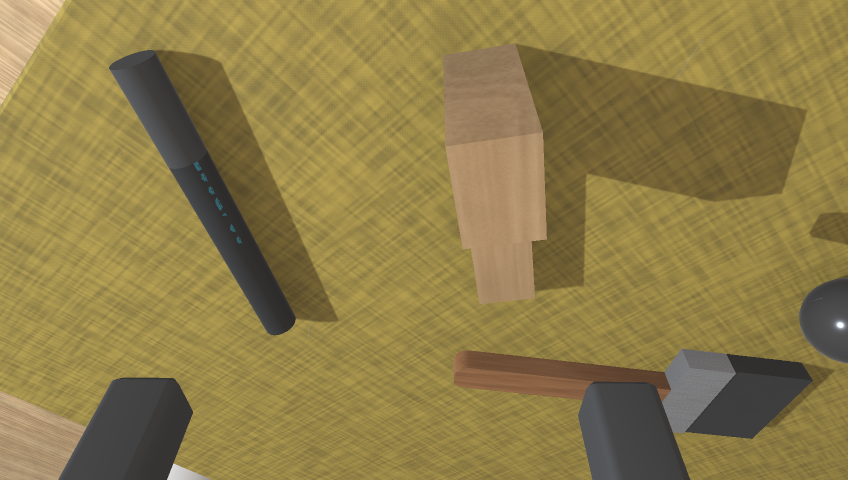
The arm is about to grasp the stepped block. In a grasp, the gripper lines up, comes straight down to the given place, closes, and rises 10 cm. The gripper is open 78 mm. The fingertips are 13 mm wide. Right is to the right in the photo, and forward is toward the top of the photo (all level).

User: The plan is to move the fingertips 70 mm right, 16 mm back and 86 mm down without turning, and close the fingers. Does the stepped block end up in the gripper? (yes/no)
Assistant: no

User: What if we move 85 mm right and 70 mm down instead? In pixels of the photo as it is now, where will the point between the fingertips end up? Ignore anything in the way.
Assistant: [688, 195]

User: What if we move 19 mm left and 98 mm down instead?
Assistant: [350, 143]

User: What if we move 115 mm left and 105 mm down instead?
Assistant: [79, 131]

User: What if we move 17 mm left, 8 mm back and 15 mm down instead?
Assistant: [315, 356]

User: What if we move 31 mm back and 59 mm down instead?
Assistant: [401, 289]

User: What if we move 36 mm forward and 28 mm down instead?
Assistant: [386, 162]
